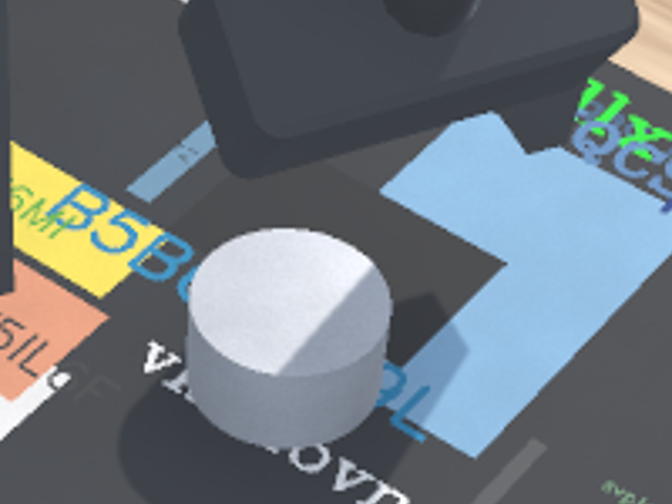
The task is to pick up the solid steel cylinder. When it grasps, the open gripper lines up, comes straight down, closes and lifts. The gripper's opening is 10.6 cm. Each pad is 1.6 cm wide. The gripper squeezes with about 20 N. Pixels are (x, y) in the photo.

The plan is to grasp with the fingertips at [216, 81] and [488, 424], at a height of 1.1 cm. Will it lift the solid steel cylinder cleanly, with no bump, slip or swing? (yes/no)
no
